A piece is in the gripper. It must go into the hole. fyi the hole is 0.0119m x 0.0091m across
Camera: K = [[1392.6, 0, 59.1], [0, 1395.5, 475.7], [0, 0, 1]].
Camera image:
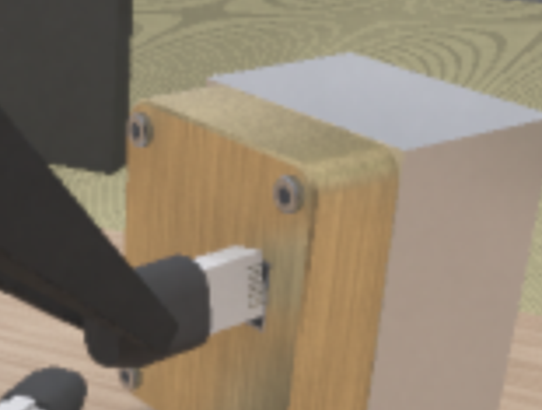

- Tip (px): [250, 280]
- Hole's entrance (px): [252, 290]
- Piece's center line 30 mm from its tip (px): [123, 322]
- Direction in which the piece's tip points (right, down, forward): [0.78, -0.31, 0.54]
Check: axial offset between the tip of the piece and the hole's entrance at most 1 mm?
Yes
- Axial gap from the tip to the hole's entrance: 0.5 mm
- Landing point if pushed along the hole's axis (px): [253, 279]
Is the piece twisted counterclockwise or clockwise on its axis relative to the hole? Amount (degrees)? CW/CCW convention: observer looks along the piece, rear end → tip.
Counterclockwise, 10.0°
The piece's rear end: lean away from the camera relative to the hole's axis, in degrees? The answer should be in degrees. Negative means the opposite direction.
-4.3
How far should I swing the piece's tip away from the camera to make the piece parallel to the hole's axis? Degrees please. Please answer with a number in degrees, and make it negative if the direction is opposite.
-4.3
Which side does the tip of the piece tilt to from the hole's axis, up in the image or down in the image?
Up
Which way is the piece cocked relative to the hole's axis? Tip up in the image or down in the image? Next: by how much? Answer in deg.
Up, 2.6°
